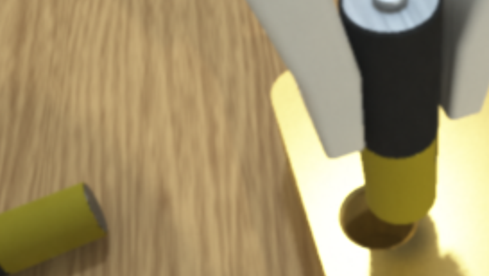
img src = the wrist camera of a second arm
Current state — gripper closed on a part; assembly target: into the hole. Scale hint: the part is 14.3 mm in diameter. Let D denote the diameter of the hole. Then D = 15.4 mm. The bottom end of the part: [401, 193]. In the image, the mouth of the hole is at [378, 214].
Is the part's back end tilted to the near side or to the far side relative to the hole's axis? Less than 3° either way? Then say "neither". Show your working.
If it were straight, the part would be seen about 34° from end-on
It's seen about 32° from end-on
Its back end leans 34 - 32 = 2° to the near side, so its leading end points to the far side
=> neither
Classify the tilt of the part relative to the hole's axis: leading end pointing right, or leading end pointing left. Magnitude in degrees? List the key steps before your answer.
Leading end at [401, 193]
30 mm back along its center line: [395, 95]
If it were straight, that would be at [402, 90]
The difference has a component of 6.4 px left
At about 6.2 px/mm, that's 6.4 / 6.2 = 1.0 mm
Its back end leans asin(1.0 / 30) = 2° that way, so its leading end points right
=> Right, 2°
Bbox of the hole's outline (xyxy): [342, 184, 415, 247]
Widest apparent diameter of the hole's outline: 73 px
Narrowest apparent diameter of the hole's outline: 62 px
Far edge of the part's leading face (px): [400, 164]
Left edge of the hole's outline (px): [342, 215]
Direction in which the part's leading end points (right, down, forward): [0.04, 0.56, 0.82]
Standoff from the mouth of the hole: 7.5 mm
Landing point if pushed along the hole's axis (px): [401, 213]
